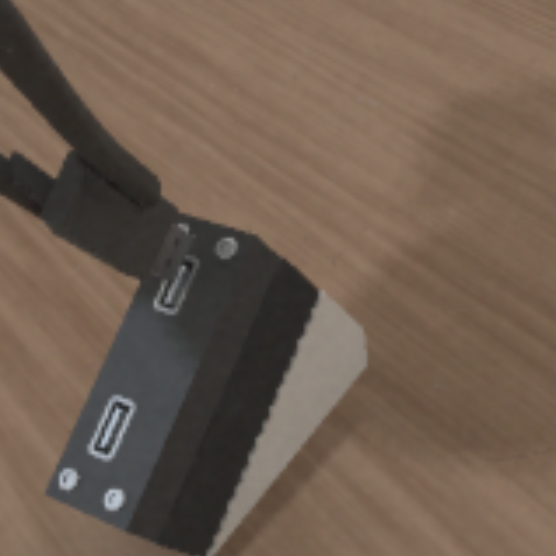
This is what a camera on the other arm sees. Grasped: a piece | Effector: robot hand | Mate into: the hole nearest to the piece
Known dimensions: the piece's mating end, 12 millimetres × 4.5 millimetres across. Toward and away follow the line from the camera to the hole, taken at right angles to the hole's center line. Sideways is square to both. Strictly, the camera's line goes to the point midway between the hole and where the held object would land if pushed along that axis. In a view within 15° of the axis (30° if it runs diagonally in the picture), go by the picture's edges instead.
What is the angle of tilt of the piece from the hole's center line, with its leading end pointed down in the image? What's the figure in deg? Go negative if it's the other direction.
-3

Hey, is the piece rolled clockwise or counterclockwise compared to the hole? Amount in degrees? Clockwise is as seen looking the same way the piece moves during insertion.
clockwise, 1 degree

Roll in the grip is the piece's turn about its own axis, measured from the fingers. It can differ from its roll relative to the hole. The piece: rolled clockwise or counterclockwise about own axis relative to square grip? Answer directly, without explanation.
clockwise

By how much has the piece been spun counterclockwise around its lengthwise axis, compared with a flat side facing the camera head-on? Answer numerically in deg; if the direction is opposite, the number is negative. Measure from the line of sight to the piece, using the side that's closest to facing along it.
11

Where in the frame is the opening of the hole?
(176, 283)

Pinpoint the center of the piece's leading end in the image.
(177, 258)

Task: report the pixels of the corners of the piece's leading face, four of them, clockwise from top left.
(179, 232), (194, 237), (174, 284), (159, 278)

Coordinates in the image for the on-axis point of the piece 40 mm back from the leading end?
(79, 195)

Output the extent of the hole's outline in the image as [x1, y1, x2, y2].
[157, 257, 195, 310]

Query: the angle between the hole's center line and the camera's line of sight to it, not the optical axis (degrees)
36 degrees

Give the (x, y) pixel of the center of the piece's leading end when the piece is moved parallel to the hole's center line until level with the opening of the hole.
(184, 263)

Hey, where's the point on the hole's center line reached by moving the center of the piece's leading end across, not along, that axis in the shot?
(169, 278)
